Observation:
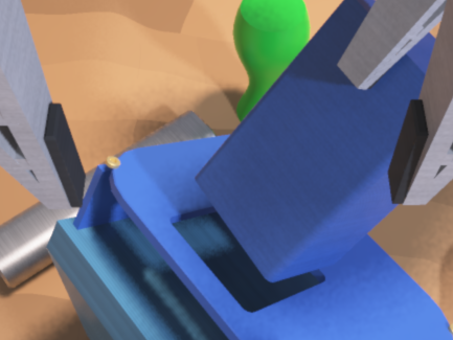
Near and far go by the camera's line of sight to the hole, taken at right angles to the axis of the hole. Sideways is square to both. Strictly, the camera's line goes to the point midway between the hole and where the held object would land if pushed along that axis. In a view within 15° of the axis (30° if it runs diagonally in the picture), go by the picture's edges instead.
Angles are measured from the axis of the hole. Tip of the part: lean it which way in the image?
Right

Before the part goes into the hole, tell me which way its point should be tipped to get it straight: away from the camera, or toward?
Away

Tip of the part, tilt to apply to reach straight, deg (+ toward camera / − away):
-4°
